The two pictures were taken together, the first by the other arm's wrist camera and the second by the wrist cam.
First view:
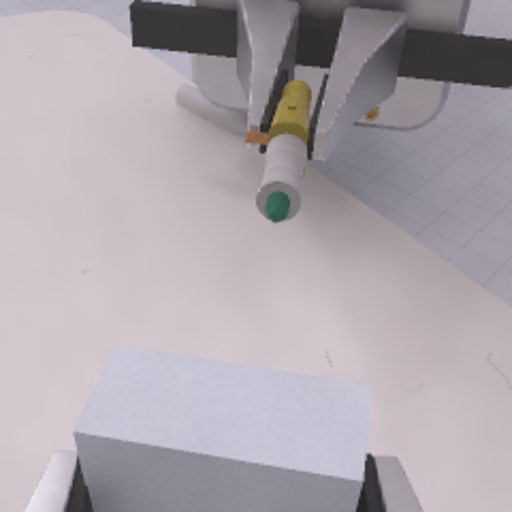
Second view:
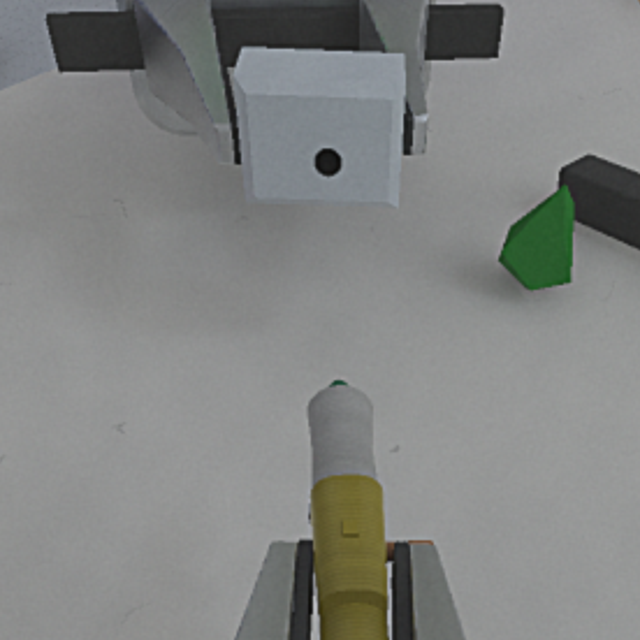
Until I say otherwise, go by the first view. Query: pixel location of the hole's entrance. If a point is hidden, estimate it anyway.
[232, 426]
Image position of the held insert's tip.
[275, 217]
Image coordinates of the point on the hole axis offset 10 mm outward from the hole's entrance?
[246, 374]
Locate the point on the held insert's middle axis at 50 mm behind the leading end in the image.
[295, 101]
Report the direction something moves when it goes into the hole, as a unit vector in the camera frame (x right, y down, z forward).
[-0.19, 0.72, -0.67]
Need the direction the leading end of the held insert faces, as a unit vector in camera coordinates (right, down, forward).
[-0.12, 0.75, -0.66]
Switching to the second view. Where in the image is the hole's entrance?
[328, 162]
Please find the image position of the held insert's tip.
[338, 386]
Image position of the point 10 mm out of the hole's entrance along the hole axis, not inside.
[325, 187]
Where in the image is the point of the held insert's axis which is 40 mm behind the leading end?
[353, 624]
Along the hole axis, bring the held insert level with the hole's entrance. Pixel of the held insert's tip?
[347, 189]
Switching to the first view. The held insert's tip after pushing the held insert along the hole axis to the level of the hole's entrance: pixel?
[205, 446]
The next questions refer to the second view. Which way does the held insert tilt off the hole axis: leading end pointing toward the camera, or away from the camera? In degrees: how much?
Away, 1 degree
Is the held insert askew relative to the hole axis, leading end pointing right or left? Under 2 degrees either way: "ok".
Left
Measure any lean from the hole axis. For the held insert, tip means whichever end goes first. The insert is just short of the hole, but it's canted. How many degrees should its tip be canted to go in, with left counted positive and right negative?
-4°
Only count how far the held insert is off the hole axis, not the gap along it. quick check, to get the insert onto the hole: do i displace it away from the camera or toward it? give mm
toward the camera, 4.7 mm
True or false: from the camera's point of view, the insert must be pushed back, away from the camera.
False
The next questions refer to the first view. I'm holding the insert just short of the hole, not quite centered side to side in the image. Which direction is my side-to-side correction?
Rightward.
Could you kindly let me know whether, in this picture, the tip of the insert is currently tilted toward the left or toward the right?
The tip is tilted toward the right.
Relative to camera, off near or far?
Far
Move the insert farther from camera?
No
